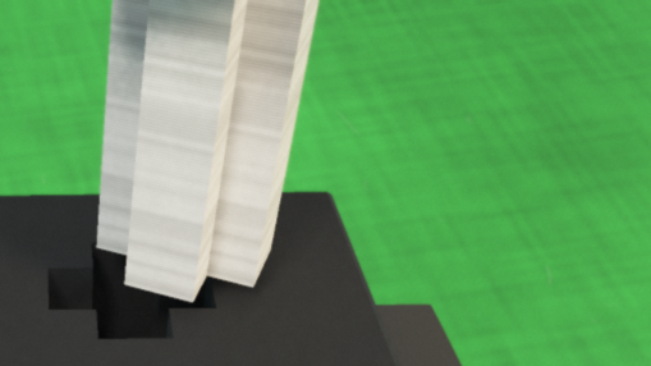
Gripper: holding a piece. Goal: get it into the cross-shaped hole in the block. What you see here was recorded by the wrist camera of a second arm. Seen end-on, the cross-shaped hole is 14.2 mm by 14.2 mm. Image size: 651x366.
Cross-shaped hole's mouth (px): [130, 287]
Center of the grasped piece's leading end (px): [183, 248]
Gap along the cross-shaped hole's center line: 2.2 mm
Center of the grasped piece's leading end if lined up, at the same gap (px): [131, 266]
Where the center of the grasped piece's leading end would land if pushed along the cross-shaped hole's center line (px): [181, 269]
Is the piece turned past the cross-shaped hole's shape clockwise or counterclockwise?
clockwise
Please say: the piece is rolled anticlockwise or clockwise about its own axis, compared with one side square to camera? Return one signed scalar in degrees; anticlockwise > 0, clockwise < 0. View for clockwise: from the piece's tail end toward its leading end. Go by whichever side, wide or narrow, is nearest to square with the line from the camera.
-13.1
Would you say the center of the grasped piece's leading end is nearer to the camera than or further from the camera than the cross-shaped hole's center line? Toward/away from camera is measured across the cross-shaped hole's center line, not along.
Further
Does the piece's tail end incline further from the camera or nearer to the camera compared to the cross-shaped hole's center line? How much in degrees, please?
Nearer, 1.2 degrees
